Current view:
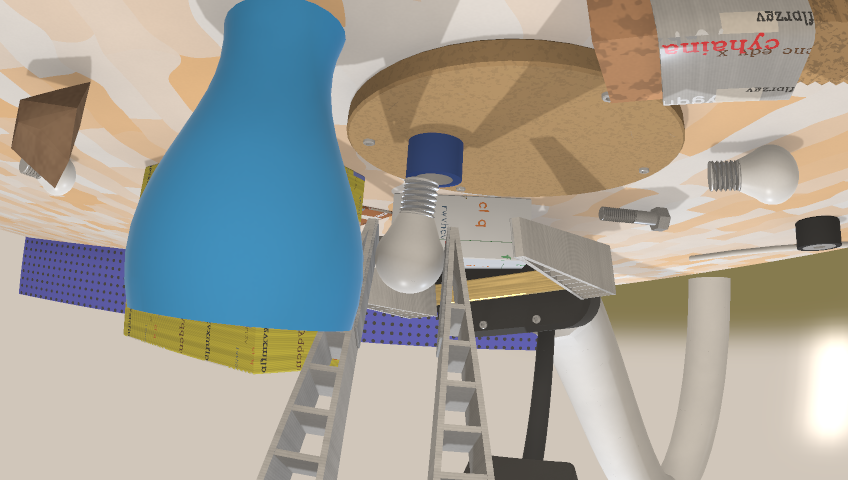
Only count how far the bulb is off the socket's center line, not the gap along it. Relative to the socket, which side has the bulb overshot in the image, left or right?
Left
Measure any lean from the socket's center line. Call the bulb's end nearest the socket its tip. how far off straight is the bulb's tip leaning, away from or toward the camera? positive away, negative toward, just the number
-4°
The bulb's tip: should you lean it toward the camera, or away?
away
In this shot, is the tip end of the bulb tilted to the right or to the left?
It's tilted to the right.
